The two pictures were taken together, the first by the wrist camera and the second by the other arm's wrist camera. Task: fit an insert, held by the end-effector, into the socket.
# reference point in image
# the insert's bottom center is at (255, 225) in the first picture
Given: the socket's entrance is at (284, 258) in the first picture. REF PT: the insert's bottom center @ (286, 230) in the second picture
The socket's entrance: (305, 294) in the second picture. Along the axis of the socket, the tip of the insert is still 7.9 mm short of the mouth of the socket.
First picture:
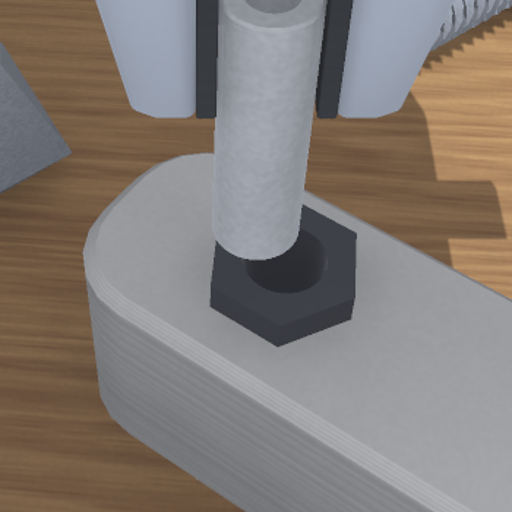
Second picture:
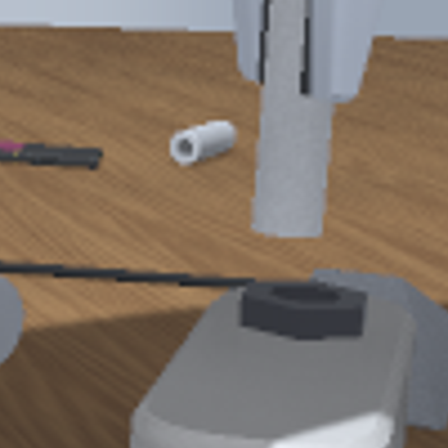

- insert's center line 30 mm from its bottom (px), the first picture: (271, 8)
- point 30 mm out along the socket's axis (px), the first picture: (305, 62)
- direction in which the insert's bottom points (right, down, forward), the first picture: [0.00, 0.63, 0.78]
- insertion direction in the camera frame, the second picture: [-0.07, 0.97, 0.24]
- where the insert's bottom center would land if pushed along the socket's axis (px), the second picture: (281, 288)
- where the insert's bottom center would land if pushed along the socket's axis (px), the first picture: (252, 269)
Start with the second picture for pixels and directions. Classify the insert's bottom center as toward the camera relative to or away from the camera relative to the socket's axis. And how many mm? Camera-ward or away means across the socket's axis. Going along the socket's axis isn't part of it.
away, 2.4 mm
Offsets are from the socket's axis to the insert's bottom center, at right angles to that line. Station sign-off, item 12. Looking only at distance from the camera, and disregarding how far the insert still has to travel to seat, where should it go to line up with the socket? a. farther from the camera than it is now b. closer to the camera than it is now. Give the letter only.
b
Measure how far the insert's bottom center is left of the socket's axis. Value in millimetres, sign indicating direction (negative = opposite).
3.2
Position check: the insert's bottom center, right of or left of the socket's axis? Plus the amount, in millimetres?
left, 3.2 mm
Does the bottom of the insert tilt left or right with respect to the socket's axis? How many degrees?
0°
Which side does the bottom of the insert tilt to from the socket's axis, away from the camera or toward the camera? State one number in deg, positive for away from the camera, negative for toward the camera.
0
